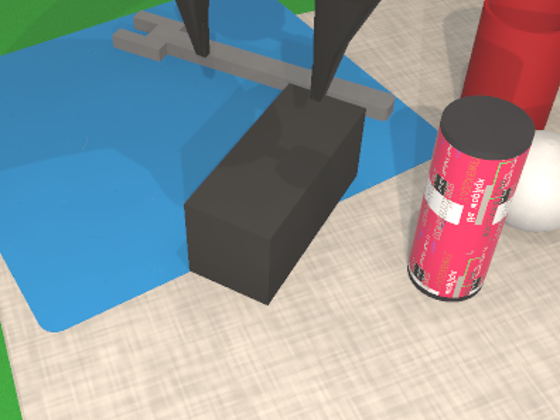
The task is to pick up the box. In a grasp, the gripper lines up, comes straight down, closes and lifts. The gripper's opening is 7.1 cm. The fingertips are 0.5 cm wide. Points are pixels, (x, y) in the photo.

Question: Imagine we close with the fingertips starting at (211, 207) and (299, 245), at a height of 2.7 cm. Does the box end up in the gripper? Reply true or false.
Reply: true
